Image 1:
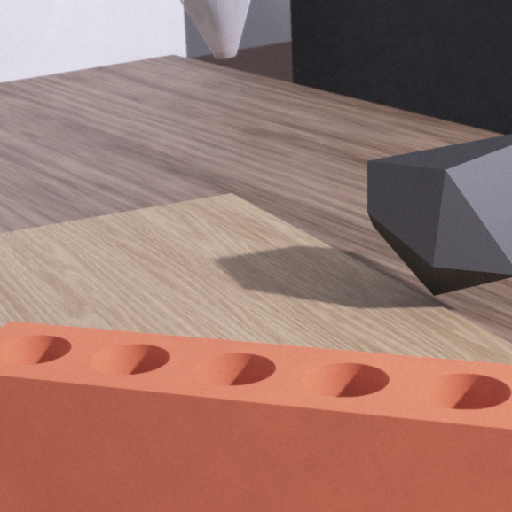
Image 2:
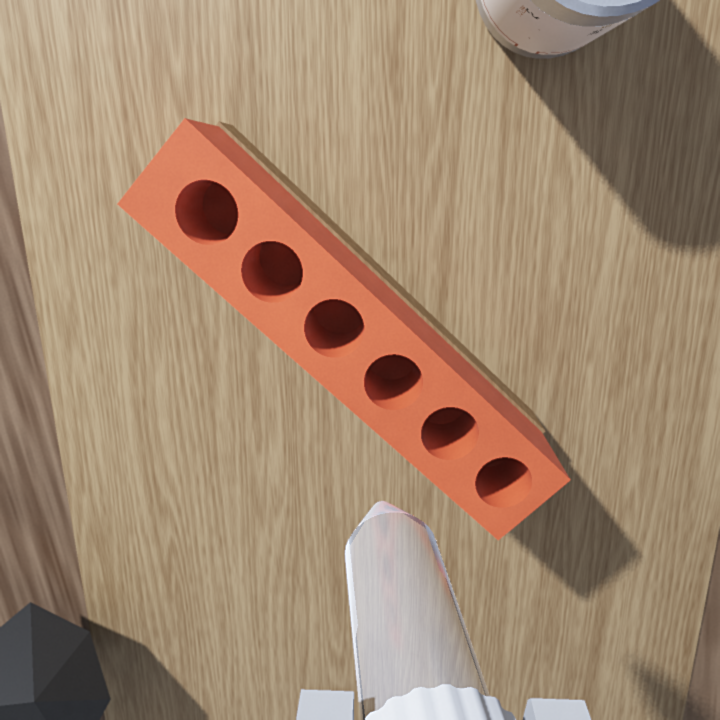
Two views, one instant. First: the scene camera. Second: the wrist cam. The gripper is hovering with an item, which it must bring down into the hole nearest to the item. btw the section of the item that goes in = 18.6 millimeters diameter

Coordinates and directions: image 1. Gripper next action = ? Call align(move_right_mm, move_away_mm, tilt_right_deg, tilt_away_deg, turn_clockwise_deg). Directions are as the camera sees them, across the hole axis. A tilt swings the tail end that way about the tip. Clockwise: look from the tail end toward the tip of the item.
align(-1.8, -5.7, 5, 3, 0)
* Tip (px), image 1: (225, 56)
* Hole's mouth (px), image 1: (233, 369)
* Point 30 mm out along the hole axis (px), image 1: (227, 249)
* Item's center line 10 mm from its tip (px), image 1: (219, 11)
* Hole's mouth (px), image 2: (393, 382)
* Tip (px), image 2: (382, 510)
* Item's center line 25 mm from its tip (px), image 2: (397, 579)
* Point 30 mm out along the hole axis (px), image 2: (395, 417)
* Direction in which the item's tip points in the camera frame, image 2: [-0.08, -0.29, 0.96]
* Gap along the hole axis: 7.36 cm
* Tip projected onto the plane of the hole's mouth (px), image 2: (381, 394)
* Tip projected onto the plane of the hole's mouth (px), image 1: (240, 359)
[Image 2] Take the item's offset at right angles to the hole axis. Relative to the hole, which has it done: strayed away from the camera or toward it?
away
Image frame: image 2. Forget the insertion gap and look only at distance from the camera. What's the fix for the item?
Move it toward the camera.
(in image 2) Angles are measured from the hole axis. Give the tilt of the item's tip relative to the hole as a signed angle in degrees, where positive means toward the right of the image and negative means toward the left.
-6°
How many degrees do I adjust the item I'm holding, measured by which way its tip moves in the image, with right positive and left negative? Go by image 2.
6°
